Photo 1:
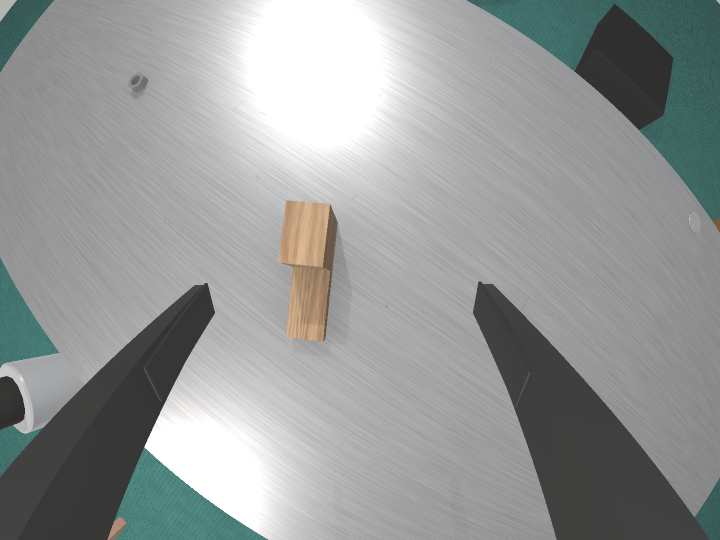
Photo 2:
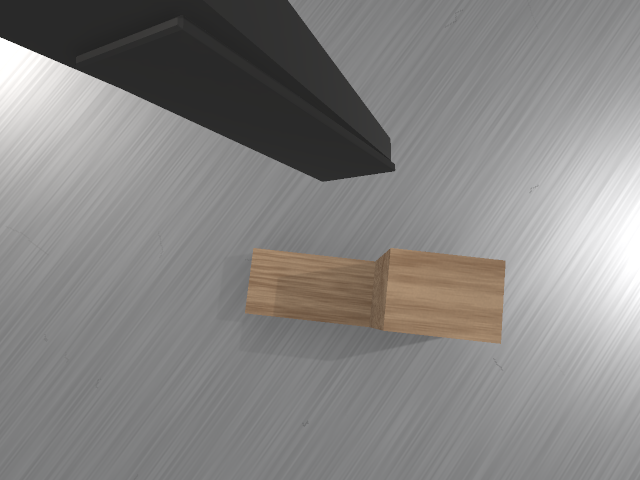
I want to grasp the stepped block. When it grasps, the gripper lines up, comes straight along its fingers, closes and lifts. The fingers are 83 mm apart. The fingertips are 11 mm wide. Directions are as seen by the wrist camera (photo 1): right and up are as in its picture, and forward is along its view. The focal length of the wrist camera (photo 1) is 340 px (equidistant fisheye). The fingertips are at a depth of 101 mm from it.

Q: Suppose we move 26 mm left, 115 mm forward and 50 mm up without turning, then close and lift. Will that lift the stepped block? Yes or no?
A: Yes

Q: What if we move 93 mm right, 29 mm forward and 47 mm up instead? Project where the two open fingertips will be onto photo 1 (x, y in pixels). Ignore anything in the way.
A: (472, 177) and (622, 191)

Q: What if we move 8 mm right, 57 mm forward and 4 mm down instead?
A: (278, 297) and (452, 296)

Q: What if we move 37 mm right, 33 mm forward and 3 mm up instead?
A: (333, 284) and (528, 281)

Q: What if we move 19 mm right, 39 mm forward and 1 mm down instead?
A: (292, 294) and (487, 292)
